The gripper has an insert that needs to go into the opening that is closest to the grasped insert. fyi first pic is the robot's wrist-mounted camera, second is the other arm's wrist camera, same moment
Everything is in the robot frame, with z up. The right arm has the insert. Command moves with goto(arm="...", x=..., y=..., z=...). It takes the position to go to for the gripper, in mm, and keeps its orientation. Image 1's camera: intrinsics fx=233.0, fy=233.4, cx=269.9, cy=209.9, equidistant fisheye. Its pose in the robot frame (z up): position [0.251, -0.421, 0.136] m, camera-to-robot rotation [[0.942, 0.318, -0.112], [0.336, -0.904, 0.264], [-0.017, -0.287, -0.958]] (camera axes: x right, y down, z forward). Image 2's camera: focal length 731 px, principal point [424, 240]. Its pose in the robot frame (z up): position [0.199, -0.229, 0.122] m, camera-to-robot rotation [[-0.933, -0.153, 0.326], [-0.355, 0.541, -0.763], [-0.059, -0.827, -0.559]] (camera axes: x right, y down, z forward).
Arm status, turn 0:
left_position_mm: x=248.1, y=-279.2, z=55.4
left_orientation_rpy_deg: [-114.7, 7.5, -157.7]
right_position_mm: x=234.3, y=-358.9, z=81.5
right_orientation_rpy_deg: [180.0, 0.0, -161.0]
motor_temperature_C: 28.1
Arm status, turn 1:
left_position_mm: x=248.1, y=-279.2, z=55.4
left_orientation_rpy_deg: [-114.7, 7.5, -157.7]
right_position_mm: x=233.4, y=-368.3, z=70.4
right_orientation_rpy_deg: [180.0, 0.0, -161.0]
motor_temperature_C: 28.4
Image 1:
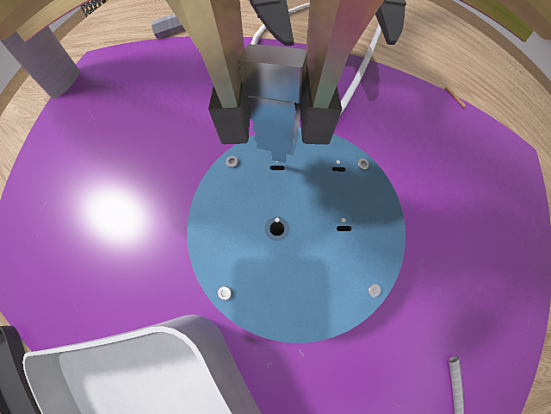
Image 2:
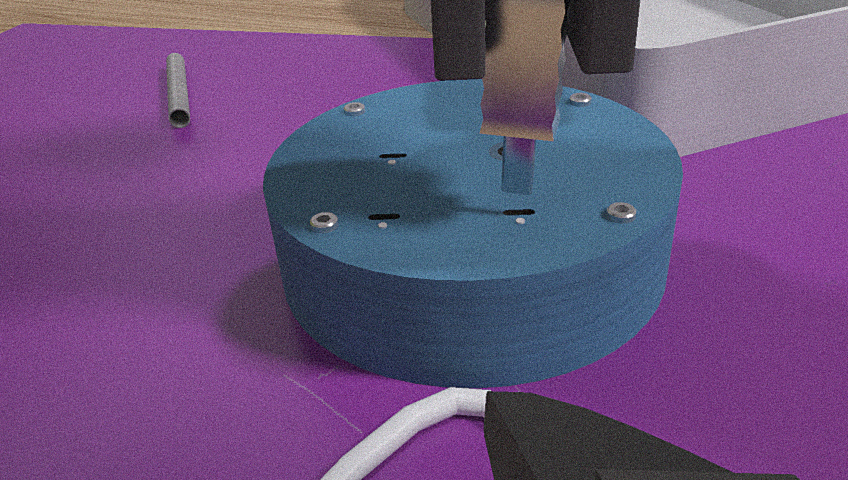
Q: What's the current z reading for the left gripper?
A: 55.4
